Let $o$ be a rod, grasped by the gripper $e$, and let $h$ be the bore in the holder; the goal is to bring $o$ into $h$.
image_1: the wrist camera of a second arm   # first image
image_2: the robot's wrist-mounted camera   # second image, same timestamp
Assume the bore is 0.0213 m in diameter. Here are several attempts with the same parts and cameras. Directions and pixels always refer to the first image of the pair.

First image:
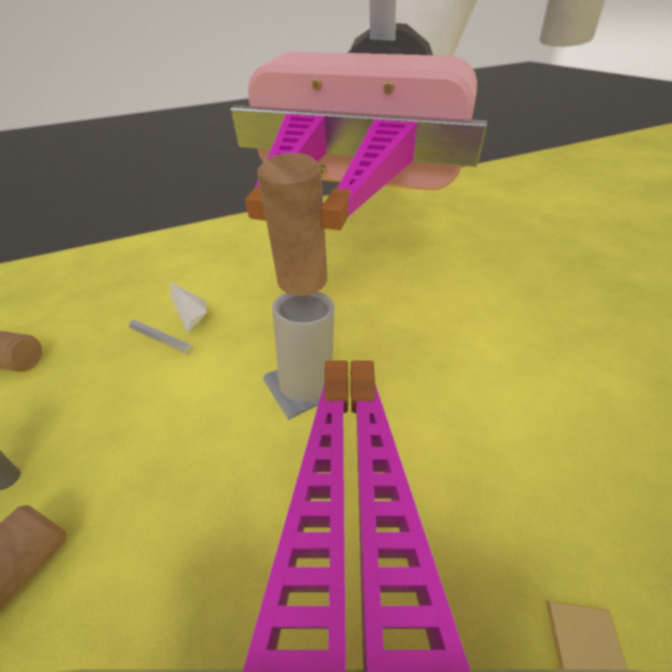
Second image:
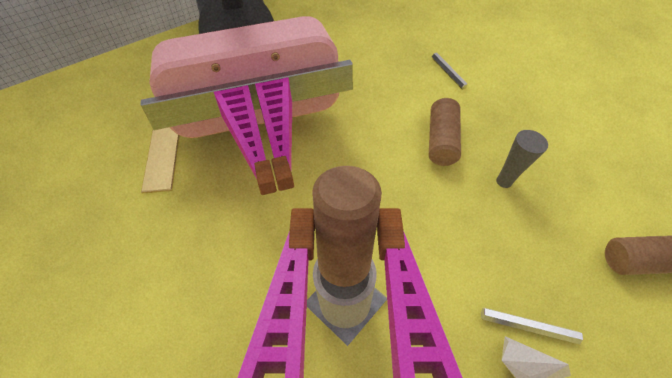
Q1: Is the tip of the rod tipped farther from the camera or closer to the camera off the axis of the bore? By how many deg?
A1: 7° farther
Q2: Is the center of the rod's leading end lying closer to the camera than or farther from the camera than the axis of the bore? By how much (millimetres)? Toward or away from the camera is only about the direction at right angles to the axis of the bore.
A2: 0.0 mm
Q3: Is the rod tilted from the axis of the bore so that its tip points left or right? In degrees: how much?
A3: 4° right

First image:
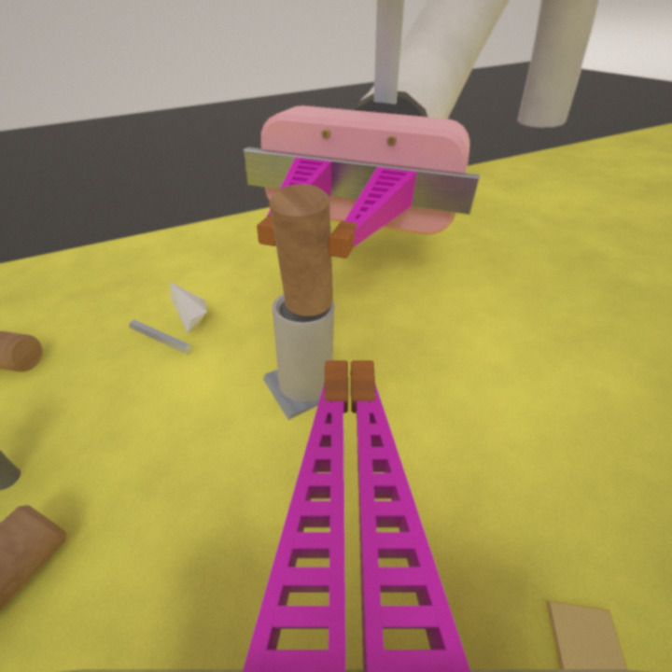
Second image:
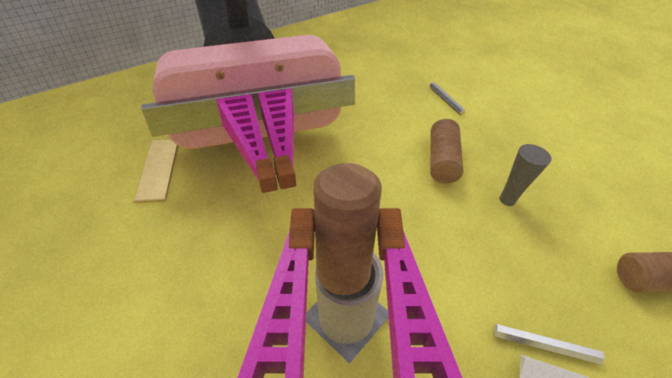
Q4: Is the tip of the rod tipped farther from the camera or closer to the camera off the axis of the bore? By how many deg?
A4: 7° farther
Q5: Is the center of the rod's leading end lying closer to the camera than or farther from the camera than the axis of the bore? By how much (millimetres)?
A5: 0.5 mm farther
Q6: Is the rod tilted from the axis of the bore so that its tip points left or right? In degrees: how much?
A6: 4° right

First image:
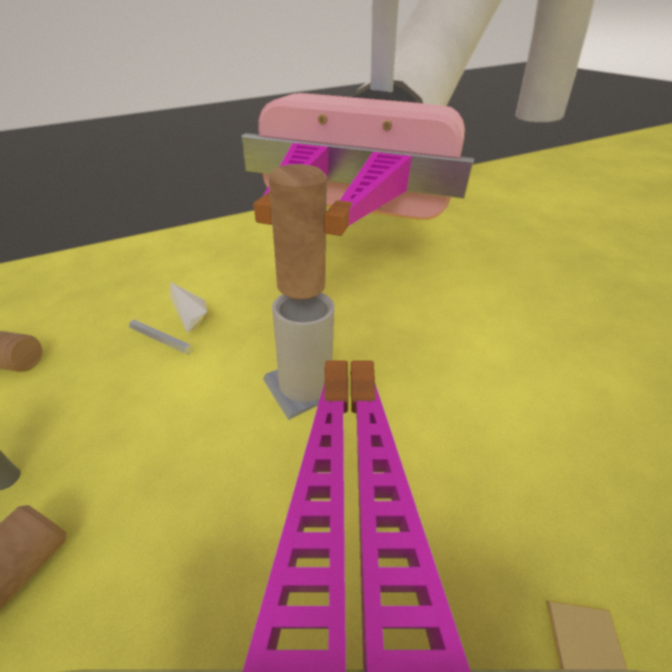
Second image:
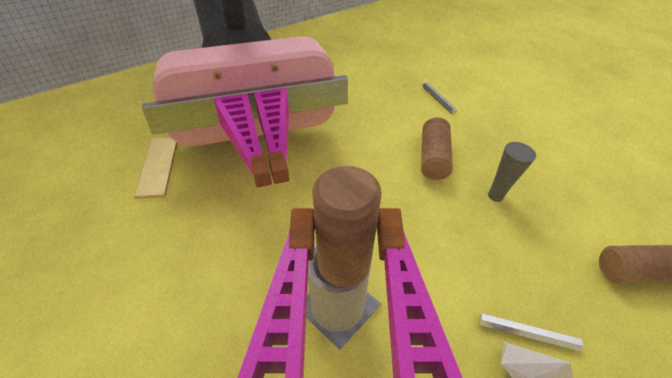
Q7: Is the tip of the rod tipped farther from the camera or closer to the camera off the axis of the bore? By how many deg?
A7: 0°
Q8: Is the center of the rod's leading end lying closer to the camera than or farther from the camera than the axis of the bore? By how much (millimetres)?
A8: 4.7 mm farther
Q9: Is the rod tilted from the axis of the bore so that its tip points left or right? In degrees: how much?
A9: 0°

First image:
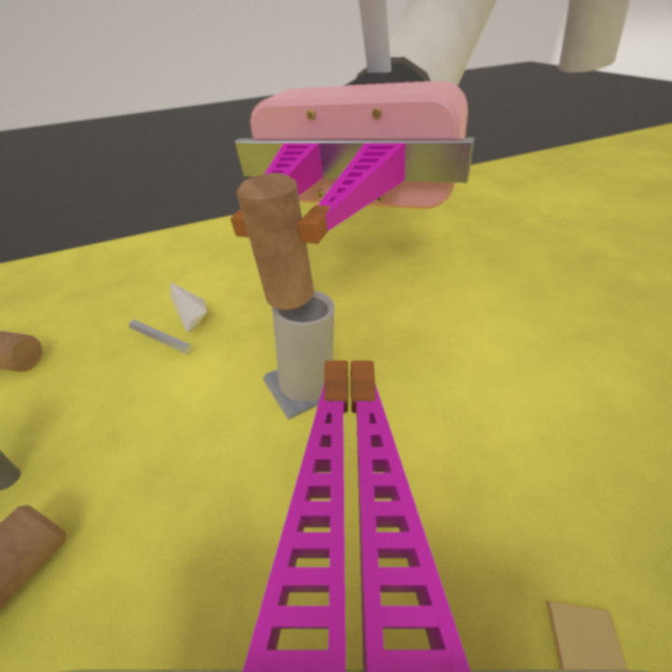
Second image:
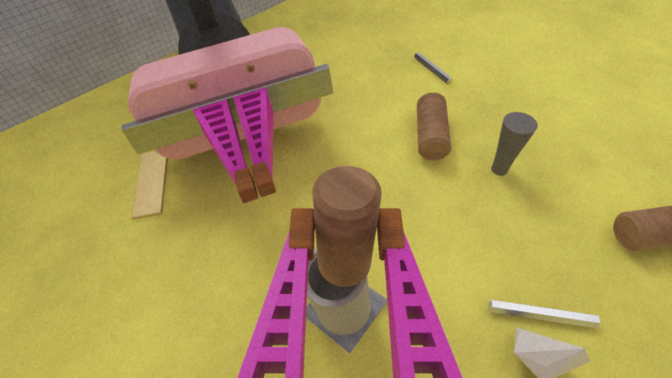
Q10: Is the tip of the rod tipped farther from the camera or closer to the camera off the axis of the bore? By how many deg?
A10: 2° farther
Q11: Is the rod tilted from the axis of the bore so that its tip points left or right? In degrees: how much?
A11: 8° right

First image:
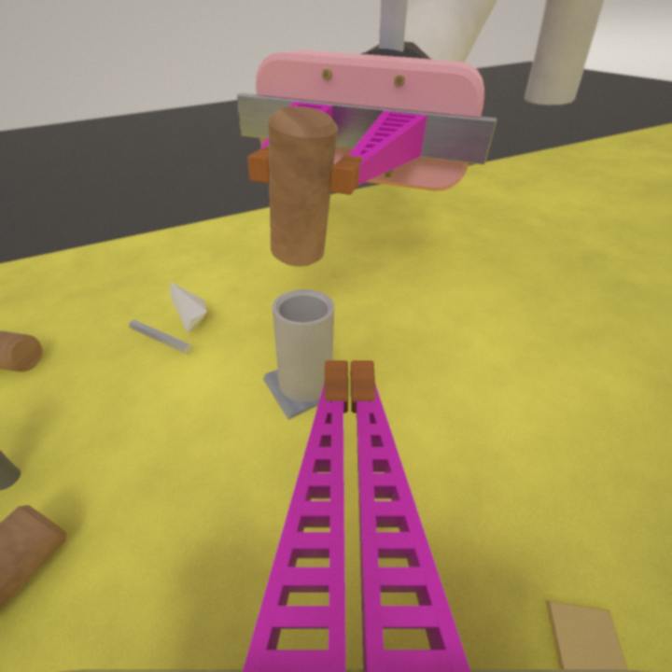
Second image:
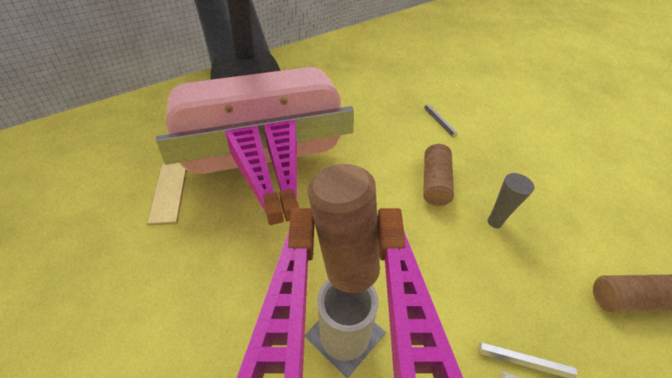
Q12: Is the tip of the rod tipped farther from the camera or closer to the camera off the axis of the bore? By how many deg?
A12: 9° farther
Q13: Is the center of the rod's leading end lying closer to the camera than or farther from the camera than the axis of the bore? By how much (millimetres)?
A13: 1.0 mm closer
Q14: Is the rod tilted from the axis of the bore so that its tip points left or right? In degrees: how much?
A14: 4° left

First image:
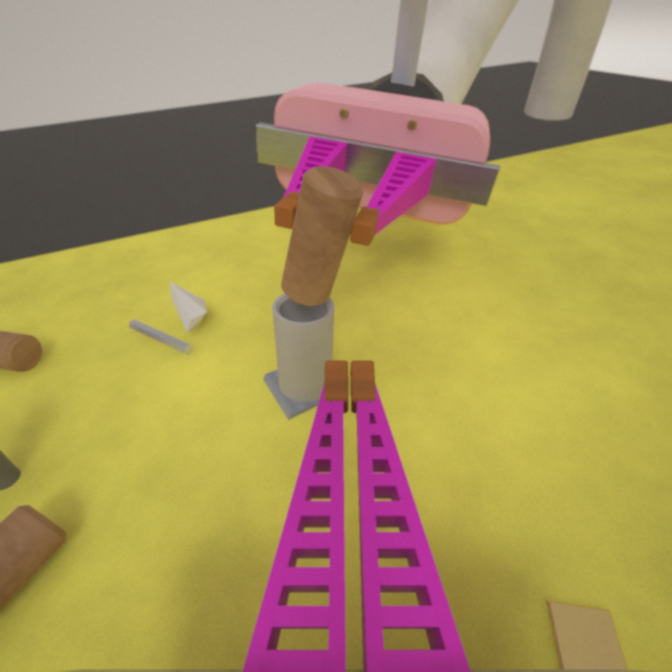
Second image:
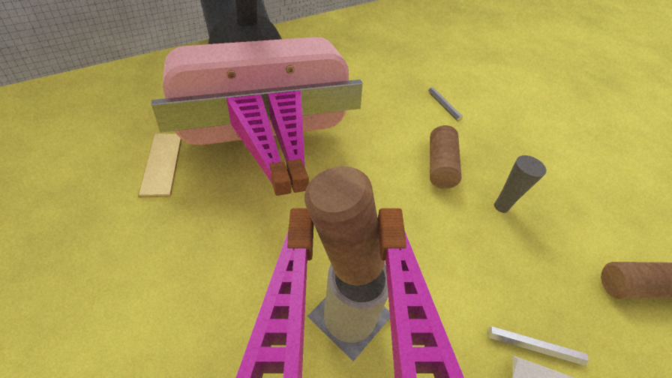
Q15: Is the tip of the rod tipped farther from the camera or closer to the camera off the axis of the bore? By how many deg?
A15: 6° farther
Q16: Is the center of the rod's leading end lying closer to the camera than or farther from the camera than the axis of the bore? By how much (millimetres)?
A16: 2.4 mm closer
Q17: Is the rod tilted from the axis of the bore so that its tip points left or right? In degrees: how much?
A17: 13° left
